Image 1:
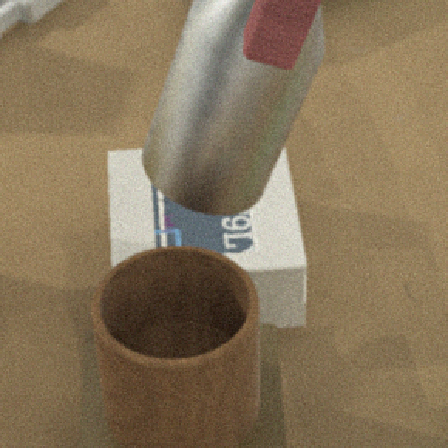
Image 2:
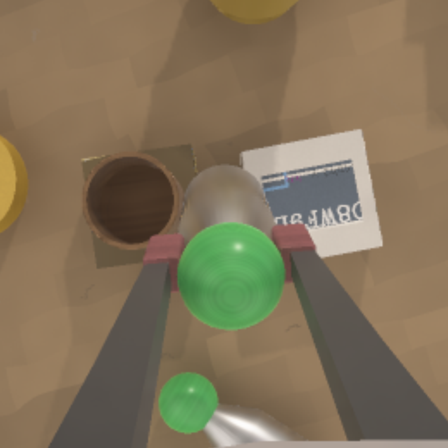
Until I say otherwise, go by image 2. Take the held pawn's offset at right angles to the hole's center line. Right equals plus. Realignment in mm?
-26 mm

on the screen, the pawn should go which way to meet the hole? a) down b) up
b

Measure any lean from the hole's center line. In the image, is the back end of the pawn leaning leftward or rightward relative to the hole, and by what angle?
Rightward, 1.9°

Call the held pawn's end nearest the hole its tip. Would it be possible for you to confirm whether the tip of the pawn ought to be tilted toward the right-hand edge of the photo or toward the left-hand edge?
It ought to be tilted toward the right-hand edge.

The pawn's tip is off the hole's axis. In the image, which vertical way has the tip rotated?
Up

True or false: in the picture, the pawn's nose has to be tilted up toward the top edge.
False

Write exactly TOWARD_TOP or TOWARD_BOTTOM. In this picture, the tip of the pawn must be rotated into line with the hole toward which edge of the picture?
TOWARD_BOTTOM
